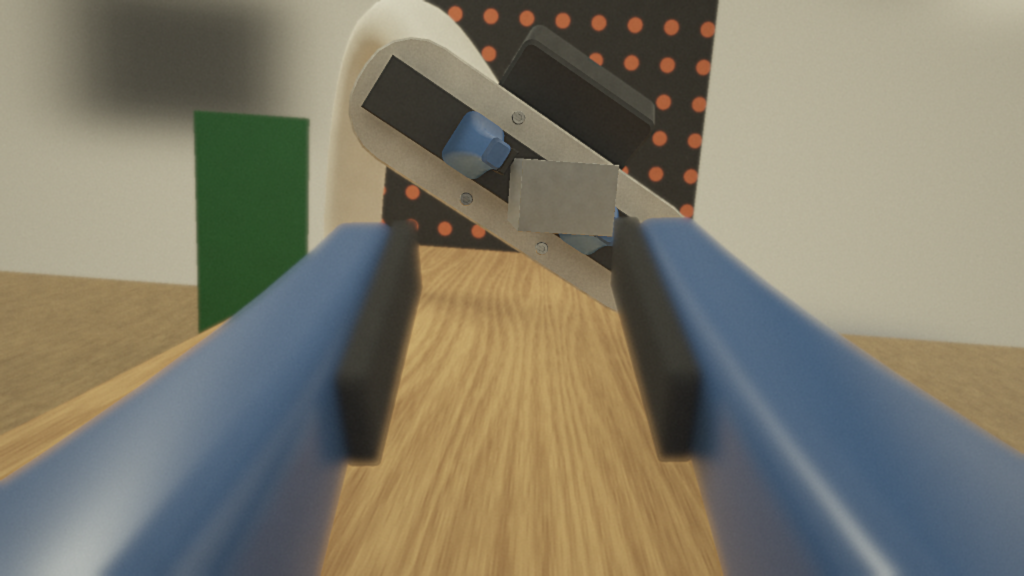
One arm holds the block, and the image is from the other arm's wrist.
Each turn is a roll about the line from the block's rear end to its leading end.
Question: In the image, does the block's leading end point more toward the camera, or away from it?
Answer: toward
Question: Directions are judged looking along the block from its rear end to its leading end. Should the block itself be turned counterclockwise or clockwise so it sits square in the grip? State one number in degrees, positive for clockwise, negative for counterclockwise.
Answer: -30
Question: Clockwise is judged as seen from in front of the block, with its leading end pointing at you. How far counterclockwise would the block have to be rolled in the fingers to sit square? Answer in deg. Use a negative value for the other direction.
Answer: -30
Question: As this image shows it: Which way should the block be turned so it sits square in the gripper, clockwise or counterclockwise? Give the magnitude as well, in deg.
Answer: clockwise, 30°
